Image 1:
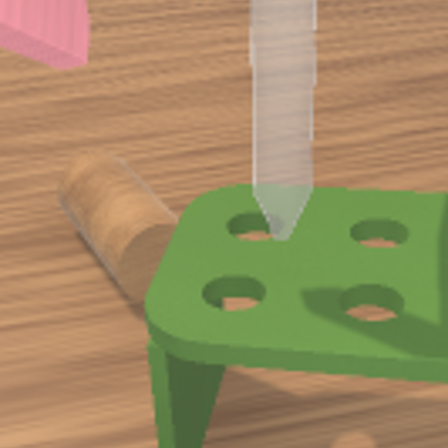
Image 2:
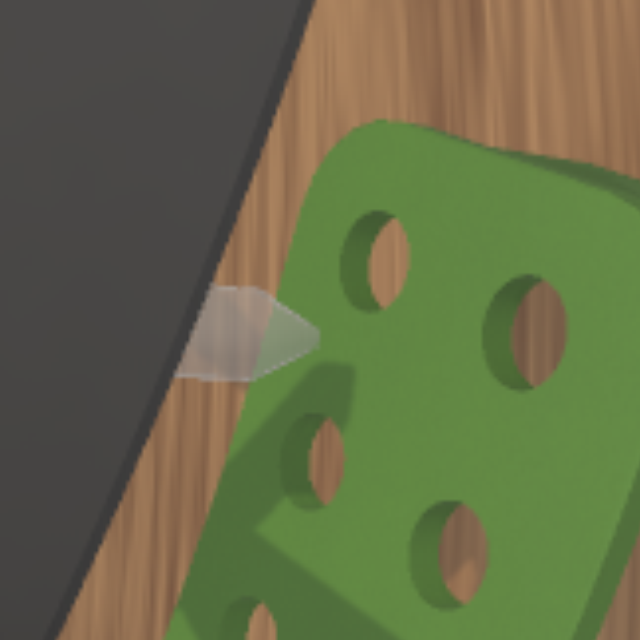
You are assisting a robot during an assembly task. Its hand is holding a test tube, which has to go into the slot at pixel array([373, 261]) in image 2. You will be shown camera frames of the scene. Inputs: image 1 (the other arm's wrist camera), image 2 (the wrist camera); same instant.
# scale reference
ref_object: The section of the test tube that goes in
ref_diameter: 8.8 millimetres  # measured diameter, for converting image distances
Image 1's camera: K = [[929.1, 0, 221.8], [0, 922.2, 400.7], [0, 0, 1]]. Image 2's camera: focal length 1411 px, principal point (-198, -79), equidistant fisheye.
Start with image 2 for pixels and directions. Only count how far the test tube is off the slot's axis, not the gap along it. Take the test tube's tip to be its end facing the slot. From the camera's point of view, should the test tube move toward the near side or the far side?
Toward the far side.
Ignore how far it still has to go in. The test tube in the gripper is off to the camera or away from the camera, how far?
To the camera, 1.6 mm.
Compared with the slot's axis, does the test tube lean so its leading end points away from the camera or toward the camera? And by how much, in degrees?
Toward, 1°
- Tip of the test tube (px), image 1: (281, 236)
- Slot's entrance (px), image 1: (233, 292)
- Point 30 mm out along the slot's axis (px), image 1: (227, 116)
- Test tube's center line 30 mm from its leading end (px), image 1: (283, 49)
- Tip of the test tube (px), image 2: (312, 338)
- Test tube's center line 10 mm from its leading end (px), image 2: (232, 333)
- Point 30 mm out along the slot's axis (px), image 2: (136, 236)
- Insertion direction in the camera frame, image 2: [0.93, 0.20, 0.31]
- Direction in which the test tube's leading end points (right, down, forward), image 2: [0.94, 0.20, 0.29]
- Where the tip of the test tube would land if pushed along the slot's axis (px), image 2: (375, 341)
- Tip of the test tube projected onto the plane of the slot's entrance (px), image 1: (281, 282)
